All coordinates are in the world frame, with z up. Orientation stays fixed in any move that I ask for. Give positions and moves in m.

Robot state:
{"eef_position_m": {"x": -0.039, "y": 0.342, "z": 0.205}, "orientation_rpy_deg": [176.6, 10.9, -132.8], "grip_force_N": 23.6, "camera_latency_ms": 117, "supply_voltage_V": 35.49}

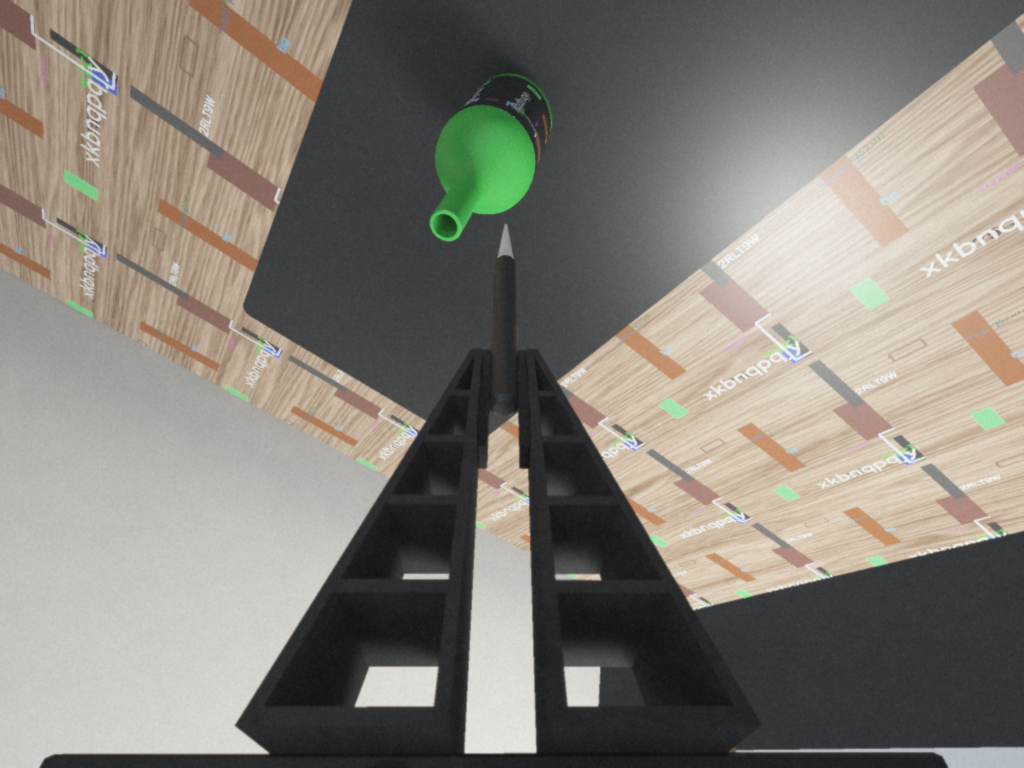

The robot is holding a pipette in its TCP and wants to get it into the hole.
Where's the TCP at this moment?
{"x": -0.039, "y": 0.342, "z": 0.205}
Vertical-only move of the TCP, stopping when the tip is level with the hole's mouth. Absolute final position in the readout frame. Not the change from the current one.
{"x": -0.039, "y": 0.342, "z": 0.205}
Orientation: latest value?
[176.6, 10.9, -132.8]
